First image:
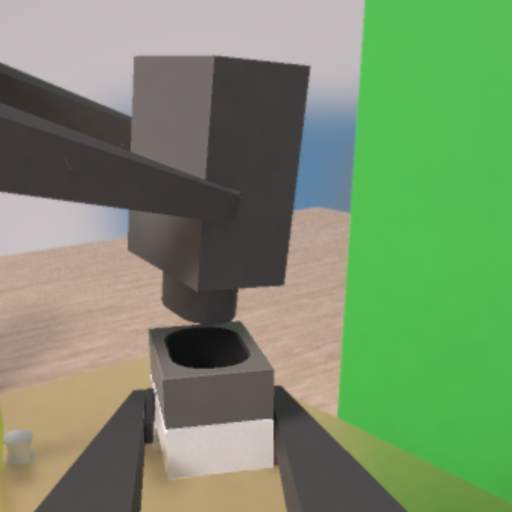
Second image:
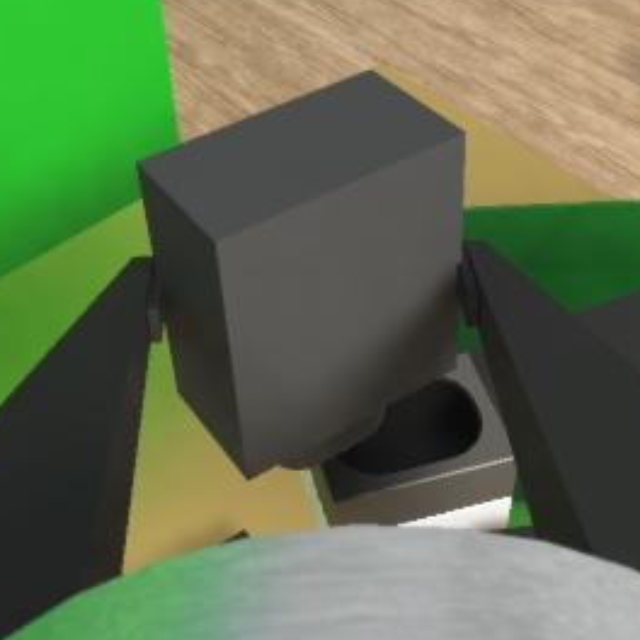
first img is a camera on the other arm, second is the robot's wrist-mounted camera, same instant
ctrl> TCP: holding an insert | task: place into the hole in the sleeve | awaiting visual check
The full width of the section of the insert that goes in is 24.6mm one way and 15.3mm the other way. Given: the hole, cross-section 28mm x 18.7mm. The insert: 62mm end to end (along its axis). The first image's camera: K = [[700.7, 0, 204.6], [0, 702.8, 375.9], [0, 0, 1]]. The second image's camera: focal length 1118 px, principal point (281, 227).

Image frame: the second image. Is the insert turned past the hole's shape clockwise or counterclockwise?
counterclockwise
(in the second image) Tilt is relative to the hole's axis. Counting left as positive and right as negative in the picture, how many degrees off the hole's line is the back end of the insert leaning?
2°
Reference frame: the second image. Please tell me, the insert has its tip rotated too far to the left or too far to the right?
Too far to the right.
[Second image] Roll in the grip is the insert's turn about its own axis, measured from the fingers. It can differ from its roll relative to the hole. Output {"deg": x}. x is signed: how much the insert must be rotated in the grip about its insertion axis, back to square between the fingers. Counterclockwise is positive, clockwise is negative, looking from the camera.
{"deg": -31}
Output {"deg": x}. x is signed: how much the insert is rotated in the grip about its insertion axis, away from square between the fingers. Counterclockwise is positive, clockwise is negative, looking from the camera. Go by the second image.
{"deg": 31}
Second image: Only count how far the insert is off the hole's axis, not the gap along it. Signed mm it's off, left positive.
15.4 mm
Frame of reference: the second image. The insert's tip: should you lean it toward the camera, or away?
away
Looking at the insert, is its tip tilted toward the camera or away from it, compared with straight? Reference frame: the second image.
toward
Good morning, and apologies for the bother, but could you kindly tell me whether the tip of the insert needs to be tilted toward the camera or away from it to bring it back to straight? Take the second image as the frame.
Away
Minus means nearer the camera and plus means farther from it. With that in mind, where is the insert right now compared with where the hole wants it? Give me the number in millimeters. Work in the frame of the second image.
-4.6 mm
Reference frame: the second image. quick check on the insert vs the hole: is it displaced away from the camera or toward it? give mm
toward the camera, 4.6 mm
